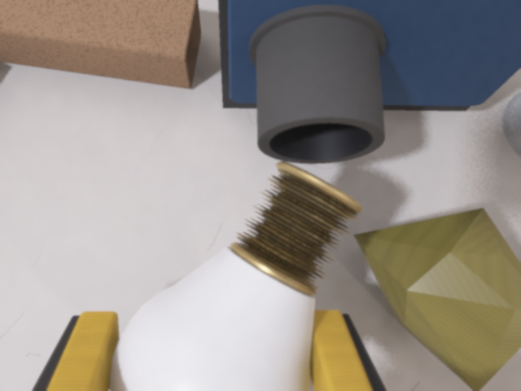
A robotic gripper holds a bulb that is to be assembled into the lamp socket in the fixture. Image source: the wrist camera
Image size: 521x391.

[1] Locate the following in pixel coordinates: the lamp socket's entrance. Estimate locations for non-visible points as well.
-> (320, 143)

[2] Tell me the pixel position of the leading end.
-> (320, 184)

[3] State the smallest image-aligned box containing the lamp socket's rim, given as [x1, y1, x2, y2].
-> [269, 122, 372, 160]

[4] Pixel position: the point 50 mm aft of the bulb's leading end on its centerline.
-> (224, 353)

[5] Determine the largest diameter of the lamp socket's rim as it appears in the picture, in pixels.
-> 103 px

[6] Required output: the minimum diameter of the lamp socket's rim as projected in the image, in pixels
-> 37 px

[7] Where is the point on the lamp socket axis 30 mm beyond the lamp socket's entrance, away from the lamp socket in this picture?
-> (325, 256)

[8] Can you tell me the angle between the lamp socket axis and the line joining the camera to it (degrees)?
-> 69 degrees

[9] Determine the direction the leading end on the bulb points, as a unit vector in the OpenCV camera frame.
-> [0.50, -0.87, 0.02]

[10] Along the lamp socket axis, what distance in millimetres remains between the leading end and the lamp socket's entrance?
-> 11.3 mm

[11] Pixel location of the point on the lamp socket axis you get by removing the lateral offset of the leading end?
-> (322, 184)

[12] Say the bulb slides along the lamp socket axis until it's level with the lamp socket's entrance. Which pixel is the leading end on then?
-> (318, 143)

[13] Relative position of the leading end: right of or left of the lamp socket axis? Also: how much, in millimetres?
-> left, 0.4 mm

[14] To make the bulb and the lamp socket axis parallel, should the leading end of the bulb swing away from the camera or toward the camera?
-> away

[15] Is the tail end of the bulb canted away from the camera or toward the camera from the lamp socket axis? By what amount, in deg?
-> away, 10 degrees

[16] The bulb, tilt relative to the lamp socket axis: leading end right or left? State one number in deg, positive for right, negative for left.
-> +32
